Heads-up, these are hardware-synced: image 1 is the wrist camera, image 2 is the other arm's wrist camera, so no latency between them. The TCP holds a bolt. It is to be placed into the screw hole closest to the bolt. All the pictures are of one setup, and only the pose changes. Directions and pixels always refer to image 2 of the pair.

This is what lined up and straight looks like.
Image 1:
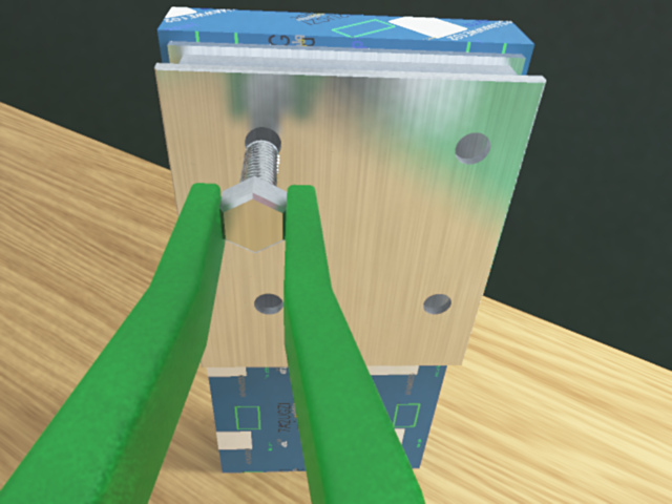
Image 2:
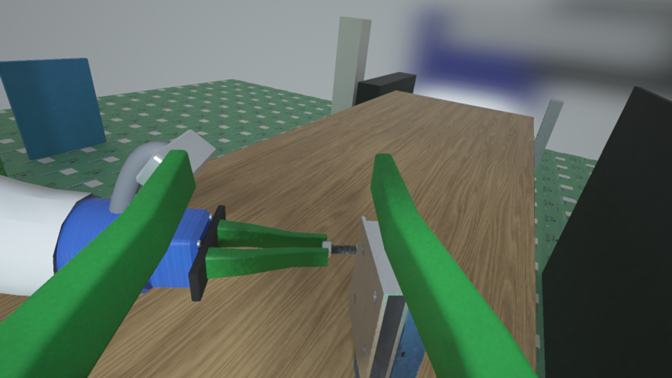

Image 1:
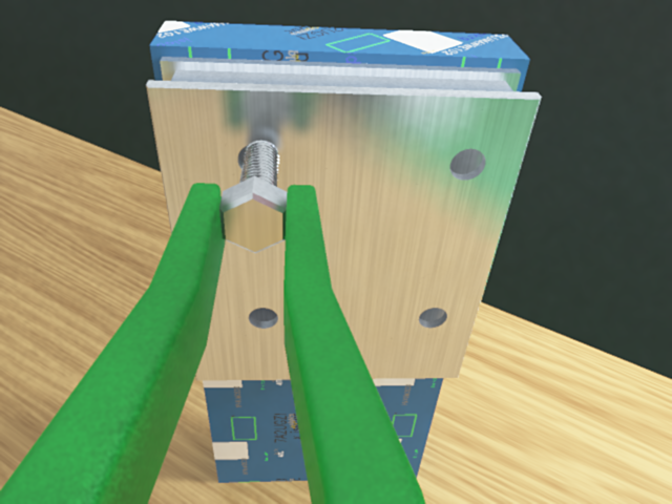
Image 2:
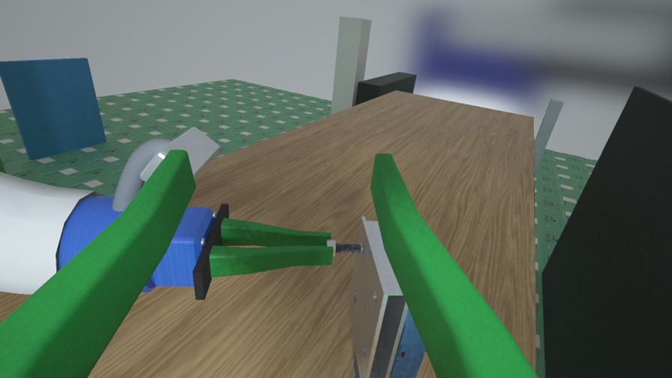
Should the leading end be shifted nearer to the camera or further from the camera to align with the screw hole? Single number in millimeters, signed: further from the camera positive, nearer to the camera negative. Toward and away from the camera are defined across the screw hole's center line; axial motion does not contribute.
3
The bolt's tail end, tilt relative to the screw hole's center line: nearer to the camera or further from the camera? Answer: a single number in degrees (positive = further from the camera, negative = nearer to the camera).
0.0
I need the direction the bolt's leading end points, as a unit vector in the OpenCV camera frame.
[0.99, 0.05, 0.12]
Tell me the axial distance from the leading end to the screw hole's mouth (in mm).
2

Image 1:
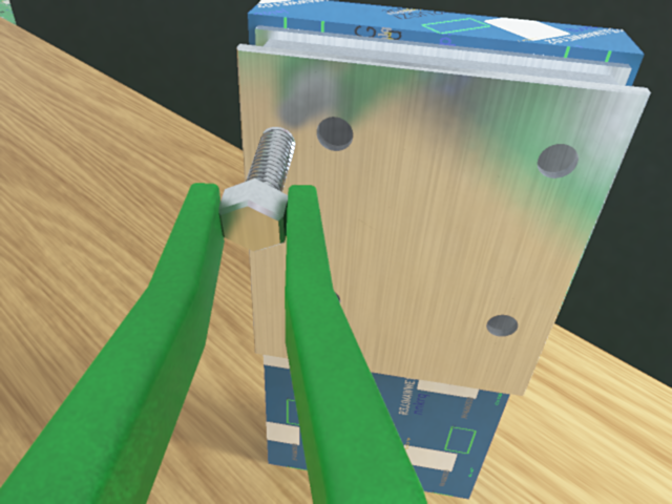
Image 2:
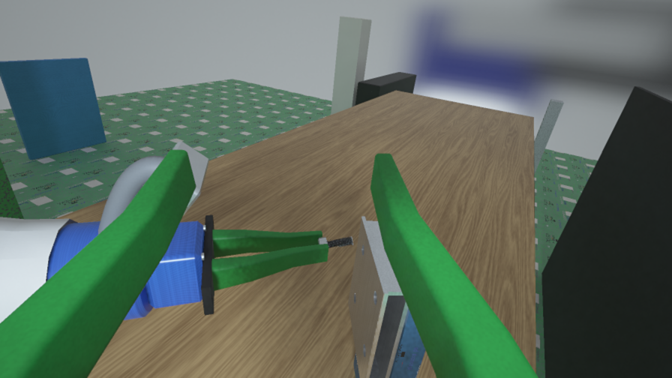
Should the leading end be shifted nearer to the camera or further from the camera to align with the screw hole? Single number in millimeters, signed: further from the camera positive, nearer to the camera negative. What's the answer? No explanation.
-9
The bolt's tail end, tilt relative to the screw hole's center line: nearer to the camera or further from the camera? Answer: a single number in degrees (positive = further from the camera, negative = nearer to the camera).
4.2
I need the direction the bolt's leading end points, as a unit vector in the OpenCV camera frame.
[0.99, -0.14, 0.08]
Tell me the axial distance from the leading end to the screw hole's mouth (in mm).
7

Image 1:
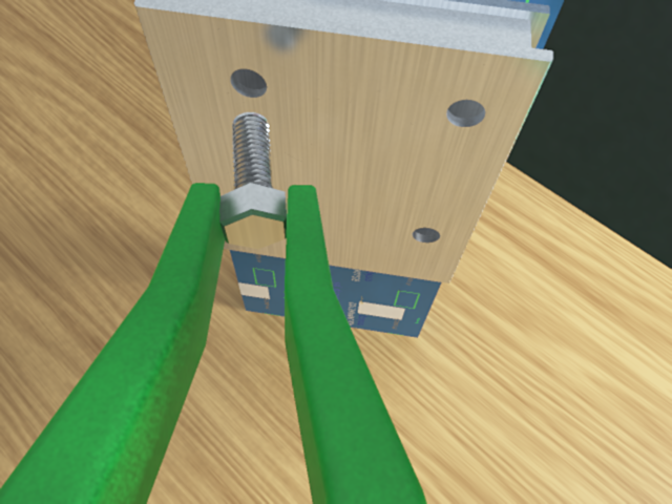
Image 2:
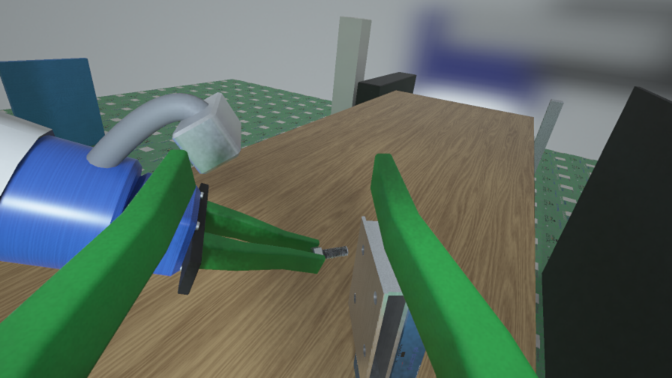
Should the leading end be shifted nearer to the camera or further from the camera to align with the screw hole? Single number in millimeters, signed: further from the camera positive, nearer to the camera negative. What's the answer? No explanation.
5
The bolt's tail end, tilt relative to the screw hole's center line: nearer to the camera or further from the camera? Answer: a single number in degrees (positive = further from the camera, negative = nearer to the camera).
-12.0
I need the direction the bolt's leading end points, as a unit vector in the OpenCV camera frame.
[0.93, -0.09, 0.35]
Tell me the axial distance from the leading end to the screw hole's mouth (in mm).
14

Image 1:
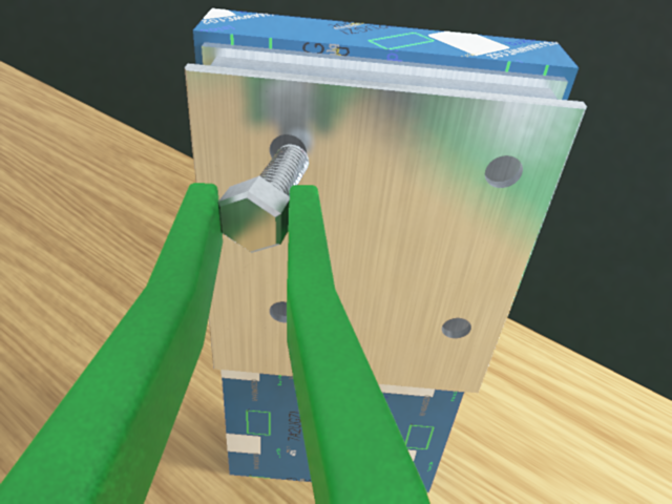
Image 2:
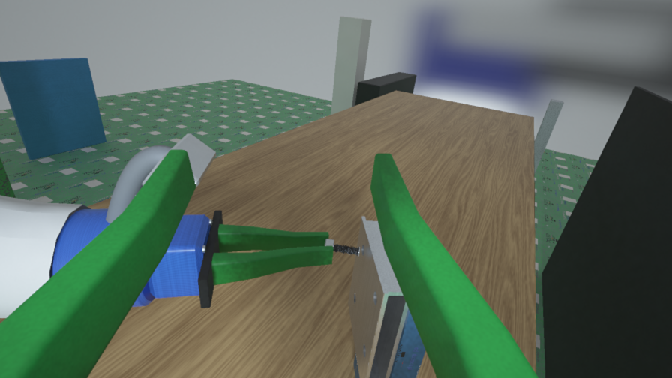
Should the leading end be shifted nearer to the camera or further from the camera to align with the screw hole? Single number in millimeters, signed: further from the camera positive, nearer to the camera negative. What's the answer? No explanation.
1
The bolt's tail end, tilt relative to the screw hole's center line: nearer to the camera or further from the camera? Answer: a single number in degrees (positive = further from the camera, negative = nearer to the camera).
8.4
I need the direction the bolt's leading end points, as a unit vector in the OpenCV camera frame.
[0.99, 0.14, -0.04]
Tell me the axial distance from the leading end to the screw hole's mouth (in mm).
3
